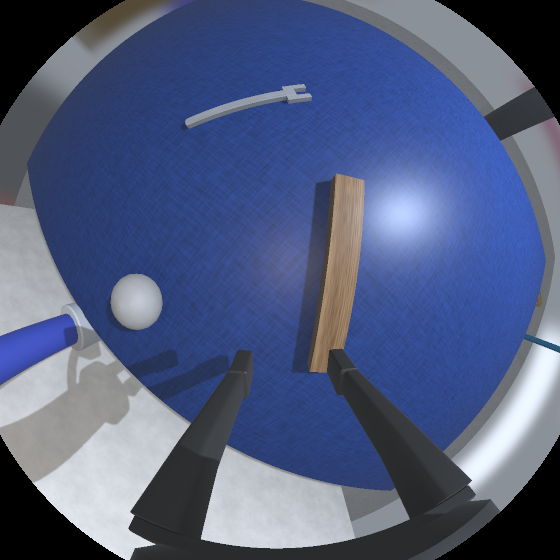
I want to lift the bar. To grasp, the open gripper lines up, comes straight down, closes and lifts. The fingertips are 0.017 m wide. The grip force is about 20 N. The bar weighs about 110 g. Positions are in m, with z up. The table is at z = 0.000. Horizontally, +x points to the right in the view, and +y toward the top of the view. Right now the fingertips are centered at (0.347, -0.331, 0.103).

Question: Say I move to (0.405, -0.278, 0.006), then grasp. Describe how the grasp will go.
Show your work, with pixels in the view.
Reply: Open fingertips: (313, 275) and (356, 276)
Their height above the table: 0.006 m
Way in: clear.
The fingers overlap it by 0.016 m from their tips.
Width at the pads: 0.037 m
Once gripped, the pads press on it about 5° from head-on.
Weight: about 110 g
Center of mass: (338, 276), 0.000 m horizontally from the middle of where it's gripped
The pads can hold that.
Answer: It's held firmly, and lifts cleanly.

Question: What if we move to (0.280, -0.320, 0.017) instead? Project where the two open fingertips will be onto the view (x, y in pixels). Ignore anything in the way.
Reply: (203, 313) and (248, 315)

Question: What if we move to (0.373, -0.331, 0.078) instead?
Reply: (288, 348) and (350, 345)
